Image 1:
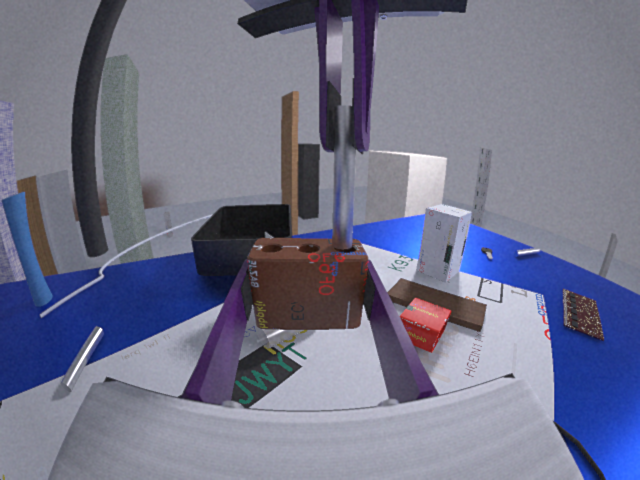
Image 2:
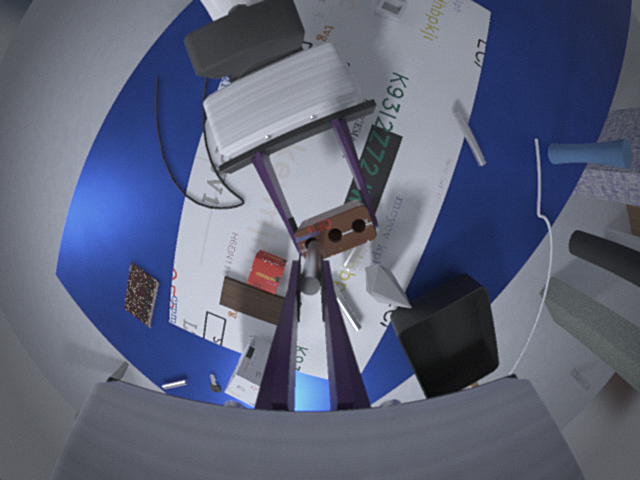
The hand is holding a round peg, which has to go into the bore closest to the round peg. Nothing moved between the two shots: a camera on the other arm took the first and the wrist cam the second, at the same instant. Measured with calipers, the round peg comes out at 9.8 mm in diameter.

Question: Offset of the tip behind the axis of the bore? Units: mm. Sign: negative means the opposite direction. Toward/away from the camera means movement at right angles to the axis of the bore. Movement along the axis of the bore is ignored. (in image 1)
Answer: 3

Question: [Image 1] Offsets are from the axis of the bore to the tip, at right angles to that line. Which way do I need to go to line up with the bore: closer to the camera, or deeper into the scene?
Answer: Closer to the camera.

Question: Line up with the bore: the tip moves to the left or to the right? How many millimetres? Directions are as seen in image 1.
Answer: Right, 2 mm

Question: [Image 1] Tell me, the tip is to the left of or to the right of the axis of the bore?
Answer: Left
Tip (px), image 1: (342, 245)
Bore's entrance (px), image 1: (345, 248)
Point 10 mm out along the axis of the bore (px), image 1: (346, 228)
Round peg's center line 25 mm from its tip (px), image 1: (343, 194)
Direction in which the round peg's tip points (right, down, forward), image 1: [-0.01, 0.94, 0.33]
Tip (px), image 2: (315, 247)
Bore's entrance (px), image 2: (311, 244)
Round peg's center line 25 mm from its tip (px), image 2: (313, 258)
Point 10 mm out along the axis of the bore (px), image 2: (310, 248)
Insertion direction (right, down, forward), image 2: [0.02, -0.21, 0.98]
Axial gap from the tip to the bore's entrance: 0 mm
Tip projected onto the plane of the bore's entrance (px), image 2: (315, 247)
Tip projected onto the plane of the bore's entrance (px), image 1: (342, 245)
